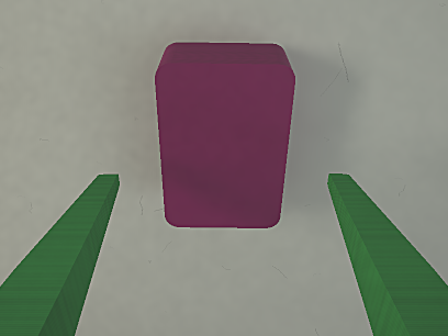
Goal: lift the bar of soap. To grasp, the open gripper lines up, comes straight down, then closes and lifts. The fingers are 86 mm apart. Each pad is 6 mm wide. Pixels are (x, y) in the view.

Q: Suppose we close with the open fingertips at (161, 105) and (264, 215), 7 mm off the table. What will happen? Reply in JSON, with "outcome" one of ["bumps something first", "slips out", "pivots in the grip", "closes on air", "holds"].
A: {"outcome": "bumps something first"}
